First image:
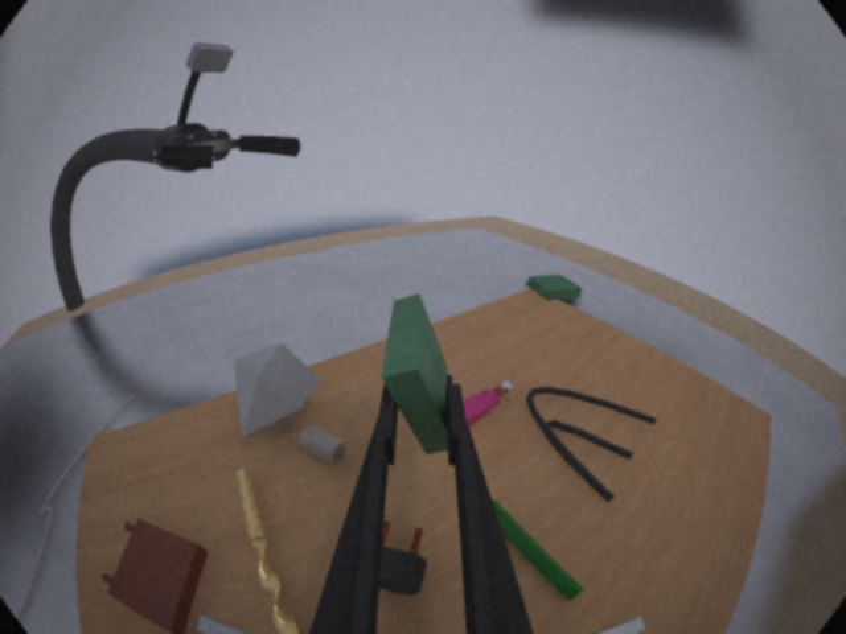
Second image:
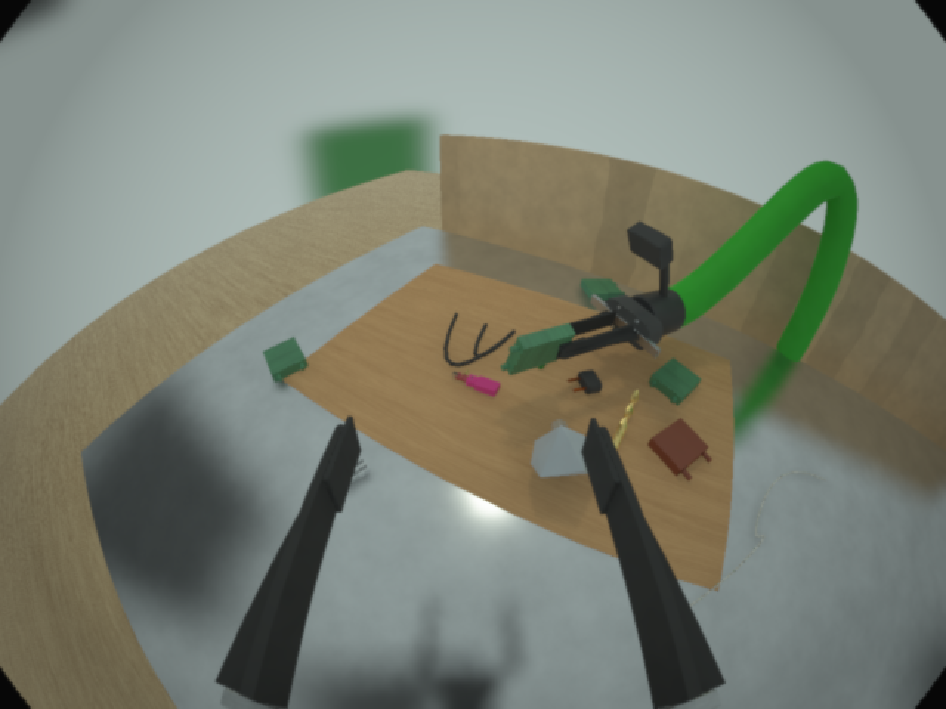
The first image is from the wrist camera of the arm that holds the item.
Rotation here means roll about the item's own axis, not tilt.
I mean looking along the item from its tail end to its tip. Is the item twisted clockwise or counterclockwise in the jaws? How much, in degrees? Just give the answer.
20° counterclockwise
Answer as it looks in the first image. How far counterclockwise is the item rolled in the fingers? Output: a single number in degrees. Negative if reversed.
20
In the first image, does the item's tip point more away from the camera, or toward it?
Away
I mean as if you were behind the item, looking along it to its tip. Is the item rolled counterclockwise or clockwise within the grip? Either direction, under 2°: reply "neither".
Counterclockwise
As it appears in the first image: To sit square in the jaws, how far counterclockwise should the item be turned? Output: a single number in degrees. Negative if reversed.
-20
